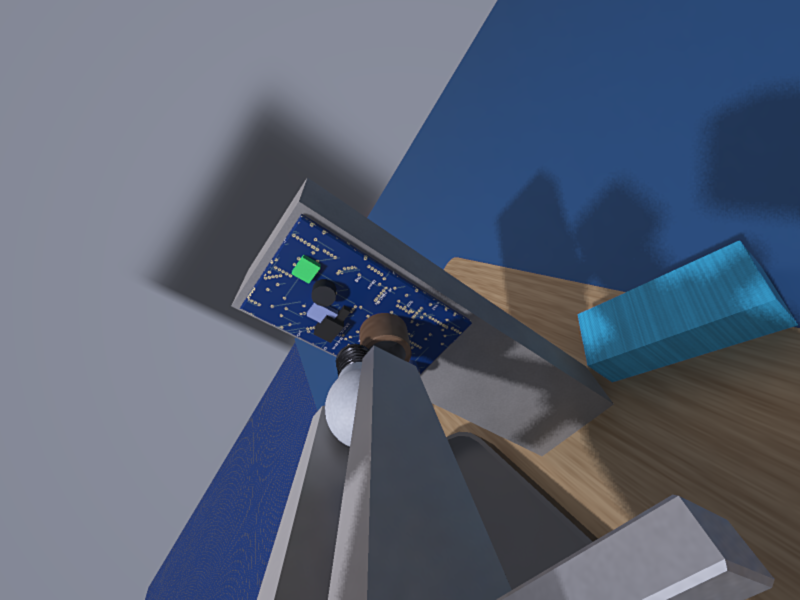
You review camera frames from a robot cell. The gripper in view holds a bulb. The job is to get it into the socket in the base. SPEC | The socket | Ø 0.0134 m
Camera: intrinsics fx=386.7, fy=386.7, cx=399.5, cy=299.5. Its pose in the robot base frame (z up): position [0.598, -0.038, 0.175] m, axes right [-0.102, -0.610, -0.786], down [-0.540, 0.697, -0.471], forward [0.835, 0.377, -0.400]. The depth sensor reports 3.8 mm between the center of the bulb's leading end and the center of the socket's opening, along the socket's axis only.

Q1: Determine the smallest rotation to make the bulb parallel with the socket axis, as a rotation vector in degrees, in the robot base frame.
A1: [0, -1, -13]
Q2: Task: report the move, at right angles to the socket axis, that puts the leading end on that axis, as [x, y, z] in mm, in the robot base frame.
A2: [0.0, -4.1, -10.1]
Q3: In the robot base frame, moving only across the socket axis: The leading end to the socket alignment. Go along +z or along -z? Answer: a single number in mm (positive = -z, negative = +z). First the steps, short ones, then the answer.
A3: Move right ≈ 10.5 mm, along [0.00, -0.61, -0.79]
Move to the far side ≈ 3.0 mm, along [0.00, 0.79, -0.61]
z: 10.5 × -0.79 + 3.0 × -0.61 = -10.1 mm
Final answer: 10.1
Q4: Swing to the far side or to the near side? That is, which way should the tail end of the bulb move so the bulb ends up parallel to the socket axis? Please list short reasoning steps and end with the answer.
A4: Leading end at (354, 359)
10 mm back along its center line: (358, 375)
If it were straight, that would be at (354, 381)
The difference has a component of 4.6 px to the near side
At about 2.44 px/mm, that's 4.6 / 2.44 = 1.9 mm
Its tail end leans asin(1.9 / 10) = 11° that way, so its leading end points to the far side
Final answer: Far side
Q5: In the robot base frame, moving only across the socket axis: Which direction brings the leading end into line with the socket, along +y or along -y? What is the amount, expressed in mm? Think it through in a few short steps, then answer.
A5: Move right ≈ 10.5 mm, along [0.00, -0.61, -0.79]
Move to the far side ≈ 3.0 mm, along [0.00, 0.79, -0.61]
y: 10.5 × -0.61 + 3.0 × 0.79 = -4.0 mm
Final answer: -y, 4.0 mm
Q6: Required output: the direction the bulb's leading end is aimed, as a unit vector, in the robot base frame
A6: [0.97, 0.22, -0.02]
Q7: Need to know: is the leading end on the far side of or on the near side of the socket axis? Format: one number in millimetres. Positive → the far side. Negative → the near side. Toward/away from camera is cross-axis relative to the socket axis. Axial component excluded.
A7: -3.0
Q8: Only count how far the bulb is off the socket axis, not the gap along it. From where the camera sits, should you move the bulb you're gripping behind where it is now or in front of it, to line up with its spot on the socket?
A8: Behind
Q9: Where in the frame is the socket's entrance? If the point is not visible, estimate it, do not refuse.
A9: (386, 356)
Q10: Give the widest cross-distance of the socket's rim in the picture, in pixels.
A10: 40 px
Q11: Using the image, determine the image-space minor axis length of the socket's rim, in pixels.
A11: 30 px
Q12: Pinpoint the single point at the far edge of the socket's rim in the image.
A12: (386, 370)
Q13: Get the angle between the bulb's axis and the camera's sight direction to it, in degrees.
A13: 31°
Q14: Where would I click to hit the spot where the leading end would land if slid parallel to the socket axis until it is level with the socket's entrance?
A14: (354, 351)
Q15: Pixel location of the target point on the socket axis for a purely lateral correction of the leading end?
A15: (386, 363)
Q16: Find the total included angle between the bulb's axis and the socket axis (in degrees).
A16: 13°
